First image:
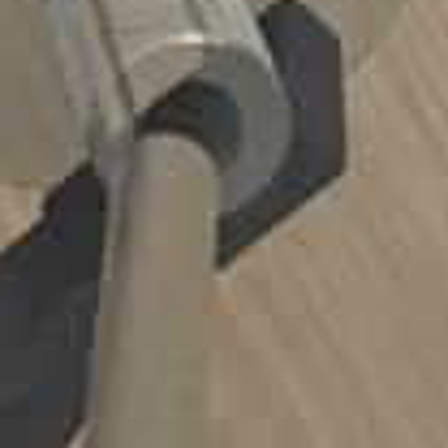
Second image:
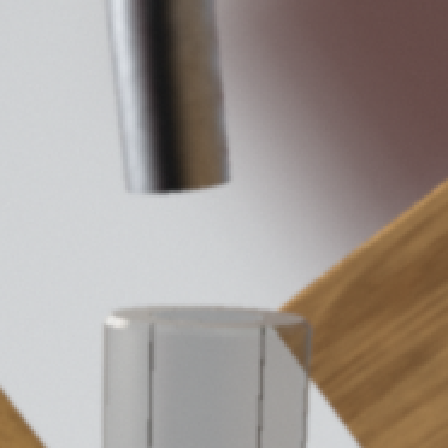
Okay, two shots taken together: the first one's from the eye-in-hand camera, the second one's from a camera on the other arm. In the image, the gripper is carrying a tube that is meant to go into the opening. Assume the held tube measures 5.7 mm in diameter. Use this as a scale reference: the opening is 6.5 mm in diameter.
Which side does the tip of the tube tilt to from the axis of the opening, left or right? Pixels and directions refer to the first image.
right

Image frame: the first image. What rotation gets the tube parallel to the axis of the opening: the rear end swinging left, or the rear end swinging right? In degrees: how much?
8° right

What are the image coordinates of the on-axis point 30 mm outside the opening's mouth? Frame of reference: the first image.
(275, 379)

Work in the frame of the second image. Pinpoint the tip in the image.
(178, 185)

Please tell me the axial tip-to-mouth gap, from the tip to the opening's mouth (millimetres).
7.1

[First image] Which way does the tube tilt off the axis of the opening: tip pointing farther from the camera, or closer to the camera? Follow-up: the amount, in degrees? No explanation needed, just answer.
4° farther

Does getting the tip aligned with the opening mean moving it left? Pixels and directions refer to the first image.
no

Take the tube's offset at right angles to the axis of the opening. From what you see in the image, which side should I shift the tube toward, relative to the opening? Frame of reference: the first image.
The right

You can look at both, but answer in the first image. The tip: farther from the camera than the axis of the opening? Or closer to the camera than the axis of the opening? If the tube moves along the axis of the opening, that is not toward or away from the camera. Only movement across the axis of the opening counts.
closer

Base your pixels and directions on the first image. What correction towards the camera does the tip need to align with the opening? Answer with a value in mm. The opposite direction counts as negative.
-0.9

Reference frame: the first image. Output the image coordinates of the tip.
(165, 183)

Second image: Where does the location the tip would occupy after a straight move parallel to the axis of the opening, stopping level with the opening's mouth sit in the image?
(175, 318)

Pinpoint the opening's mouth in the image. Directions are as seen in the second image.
(207, 315)

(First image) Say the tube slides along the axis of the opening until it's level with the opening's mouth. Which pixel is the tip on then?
(148, 132)

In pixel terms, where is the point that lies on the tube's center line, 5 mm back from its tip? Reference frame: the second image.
(168, 88)

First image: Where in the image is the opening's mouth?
(189, 133)

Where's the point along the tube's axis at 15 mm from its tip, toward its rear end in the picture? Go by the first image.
(156, 302)

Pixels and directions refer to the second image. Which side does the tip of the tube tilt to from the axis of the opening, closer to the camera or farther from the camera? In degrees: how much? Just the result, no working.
6° farther

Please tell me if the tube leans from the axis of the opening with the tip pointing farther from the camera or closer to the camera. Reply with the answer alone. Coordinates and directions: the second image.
farther

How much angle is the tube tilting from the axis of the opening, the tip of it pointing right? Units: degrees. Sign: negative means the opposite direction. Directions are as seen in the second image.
7

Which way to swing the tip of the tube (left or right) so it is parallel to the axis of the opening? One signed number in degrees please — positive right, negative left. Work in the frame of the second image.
-7
